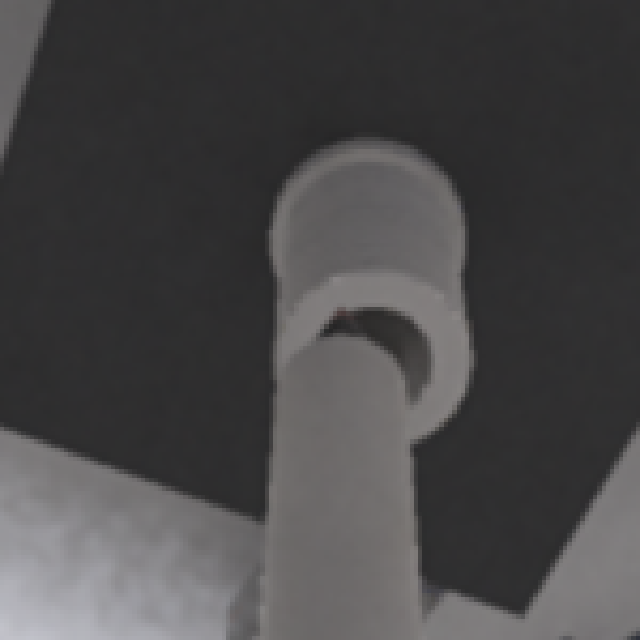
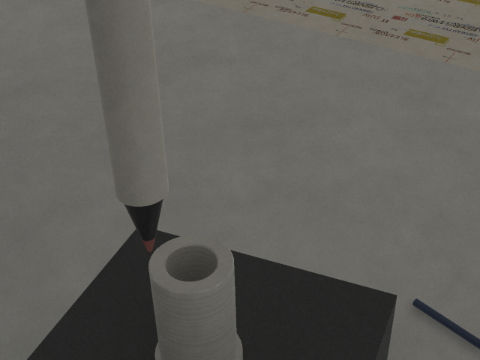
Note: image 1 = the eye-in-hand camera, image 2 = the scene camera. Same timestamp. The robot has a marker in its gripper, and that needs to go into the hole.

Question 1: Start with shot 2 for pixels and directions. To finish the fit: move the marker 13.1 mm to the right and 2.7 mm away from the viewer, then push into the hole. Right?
Yes. It's already straight, so go ahead.
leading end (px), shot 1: (341, 313)
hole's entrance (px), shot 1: (372, 364)
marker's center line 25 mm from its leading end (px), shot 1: (341, 397)
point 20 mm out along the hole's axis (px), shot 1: (374, 429)
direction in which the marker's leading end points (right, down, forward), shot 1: [0.00, -0.59, 0.81]
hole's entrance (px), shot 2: (191, 262)
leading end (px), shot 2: (150, 250)
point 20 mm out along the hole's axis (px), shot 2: (187, 216)
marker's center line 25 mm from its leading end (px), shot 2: (142, 188)
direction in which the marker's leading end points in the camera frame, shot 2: [0.02, 0.81, 0.59]
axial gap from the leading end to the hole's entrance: 9.8 mm
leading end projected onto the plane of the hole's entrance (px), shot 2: (152, 272)
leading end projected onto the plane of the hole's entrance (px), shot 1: (341, 284)

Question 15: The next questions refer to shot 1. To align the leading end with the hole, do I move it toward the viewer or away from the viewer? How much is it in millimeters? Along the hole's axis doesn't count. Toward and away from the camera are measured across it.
12.7 mm away
